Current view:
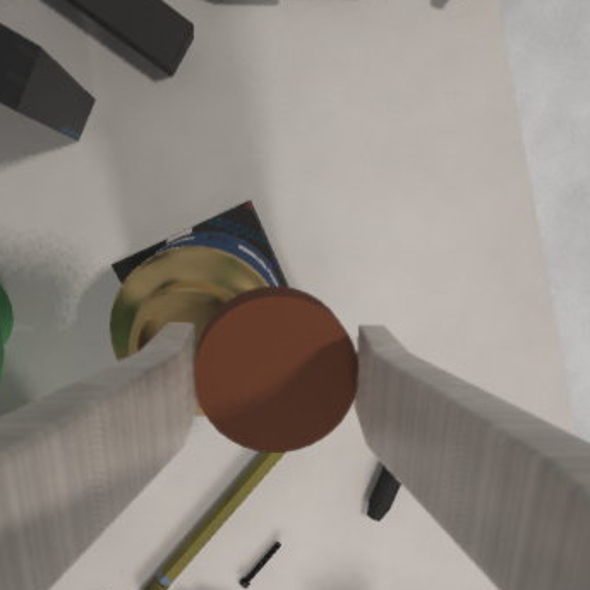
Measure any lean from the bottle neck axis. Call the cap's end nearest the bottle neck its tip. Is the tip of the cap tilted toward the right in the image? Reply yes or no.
no
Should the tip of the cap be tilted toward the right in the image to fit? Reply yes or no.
yes
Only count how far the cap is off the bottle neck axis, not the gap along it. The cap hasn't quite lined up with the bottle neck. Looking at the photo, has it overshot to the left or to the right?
It has overshot to the right.
